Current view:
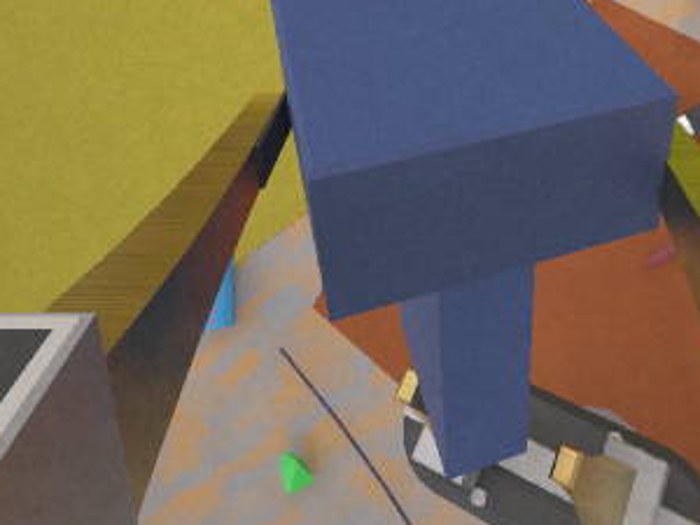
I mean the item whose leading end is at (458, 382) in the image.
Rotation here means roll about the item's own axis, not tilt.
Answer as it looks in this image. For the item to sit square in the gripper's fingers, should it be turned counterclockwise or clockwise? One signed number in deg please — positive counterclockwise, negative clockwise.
-18
